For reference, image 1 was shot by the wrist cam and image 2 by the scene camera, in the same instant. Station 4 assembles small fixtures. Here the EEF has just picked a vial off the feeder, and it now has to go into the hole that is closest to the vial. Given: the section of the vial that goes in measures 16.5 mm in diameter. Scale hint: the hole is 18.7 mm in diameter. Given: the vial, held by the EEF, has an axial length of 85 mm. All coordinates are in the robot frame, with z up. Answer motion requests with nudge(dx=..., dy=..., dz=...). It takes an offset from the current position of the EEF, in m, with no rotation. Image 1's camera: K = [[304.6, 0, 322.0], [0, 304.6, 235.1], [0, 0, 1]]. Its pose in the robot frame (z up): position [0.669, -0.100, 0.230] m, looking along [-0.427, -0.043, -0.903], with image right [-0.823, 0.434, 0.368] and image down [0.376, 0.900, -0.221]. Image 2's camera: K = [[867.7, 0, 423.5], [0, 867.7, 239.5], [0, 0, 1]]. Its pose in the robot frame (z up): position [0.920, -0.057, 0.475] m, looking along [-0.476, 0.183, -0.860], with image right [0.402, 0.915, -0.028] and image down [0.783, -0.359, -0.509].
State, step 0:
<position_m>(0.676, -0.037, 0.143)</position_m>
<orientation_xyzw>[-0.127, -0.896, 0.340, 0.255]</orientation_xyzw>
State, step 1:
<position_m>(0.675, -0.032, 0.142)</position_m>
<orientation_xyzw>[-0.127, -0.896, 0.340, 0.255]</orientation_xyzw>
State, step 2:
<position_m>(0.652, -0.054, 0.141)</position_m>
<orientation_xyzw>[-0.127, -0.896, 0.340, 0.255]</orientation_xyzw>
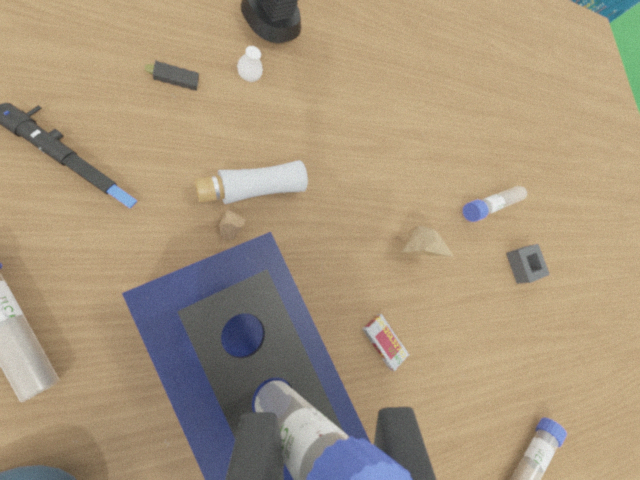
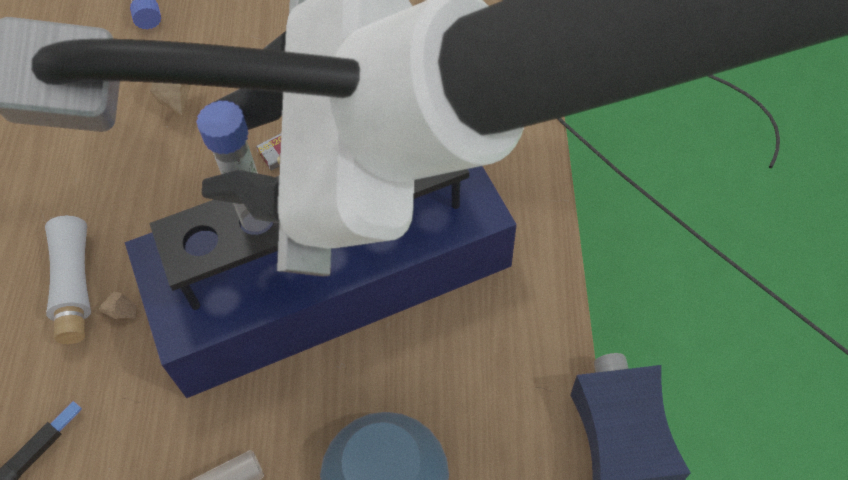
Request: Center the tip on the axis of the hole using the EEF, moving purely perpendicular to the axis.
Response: nudge(dx=0.000, dy=0.000, dz=0.000)
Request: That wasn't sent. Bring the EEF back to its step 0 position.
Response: nudge(dx=0.024, dy=0.017, dz=0.002)
